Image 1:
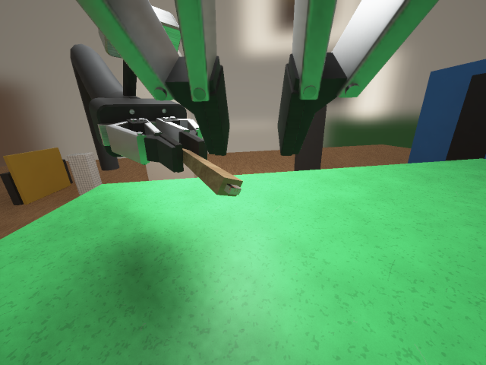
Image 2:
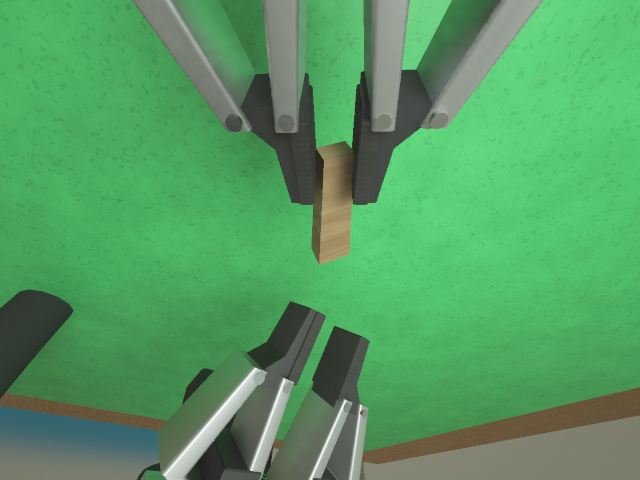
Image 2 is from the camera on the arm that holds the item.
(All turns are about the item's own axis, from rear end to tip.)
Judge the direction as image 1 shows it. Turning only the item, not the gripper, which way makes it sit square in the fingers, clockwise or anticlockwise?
anticlockwise

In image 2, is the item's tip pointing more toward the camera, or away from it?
away

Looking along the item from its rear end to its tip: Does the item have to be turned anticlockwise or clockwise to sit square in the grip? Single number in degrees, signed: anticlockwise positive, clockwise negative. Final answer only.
-24
